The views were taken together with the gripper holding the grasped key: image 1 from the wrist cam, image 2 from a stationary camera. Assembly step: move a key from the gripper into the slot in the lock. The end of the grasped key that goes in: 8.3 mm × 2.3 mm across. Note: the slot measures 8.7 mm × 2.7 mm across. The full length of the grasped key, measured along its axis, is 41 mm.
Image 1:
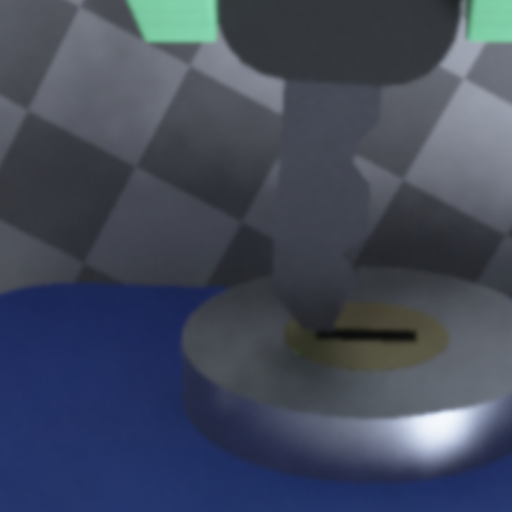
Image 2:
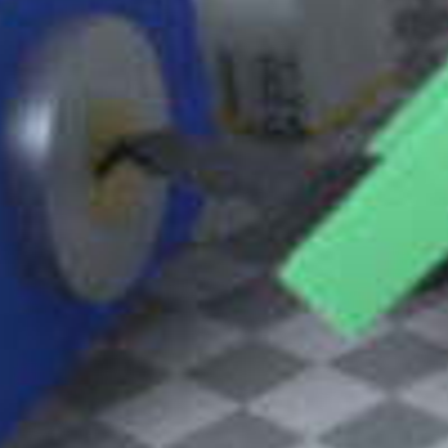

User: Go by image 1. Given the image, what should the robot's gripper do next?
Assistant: Swing the key's tail end 2.6 degrees to the left and 12.3 degrees nearer to the camera, pivoting on its tip. Turn it 2.0 degrees clockwise, as seen from its tail end. Shift the key 4 mm to the right. Then slide it straight in.
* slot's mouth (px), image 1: (366, 335)
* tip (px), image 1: (317, 327)
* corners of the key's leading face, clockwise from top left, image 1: (303, 323), (332, 325), (332, 331), (303, 329)
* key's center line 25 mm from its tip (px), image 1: (336, 34)
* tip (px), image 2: (129, 146)
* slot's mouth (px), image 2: (110, 159)
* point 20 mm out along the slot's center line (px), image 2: (277, 169)
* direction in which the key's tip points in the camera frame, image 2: [-0.93, -0.27, 0.26]
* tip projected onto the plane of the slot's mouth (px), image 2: (125, 146)
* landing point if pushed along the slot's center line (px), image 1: (317, 332)
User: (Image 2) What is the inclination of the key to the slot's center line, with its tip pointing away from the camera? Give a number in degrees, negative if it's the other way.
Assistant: -3.4
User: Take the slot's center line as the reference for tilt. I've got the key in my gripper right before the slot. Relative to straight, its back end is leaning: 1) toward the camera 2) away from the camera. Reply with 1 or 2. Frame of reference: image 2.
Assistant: 2
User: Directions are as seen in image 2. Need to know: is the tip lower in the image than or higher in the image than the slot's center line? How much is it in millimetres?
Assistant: higher, 2 mm
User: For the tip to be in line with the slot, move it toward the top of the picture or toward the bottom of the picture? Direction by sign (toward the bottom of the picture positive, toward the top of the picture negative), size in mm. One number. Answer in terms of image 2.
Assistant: 2
